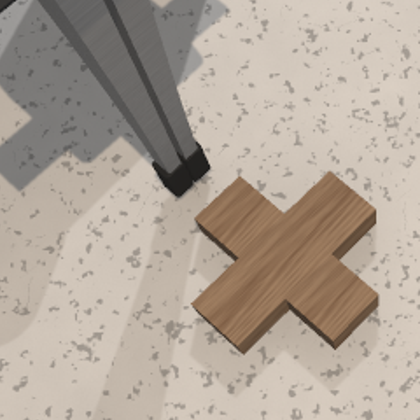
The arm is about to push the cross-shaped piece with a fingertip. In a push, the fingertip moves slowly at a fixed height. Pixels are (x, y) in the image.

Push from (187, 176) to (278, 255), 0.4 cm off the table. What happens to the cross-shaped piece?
It slides along with almost no turn.
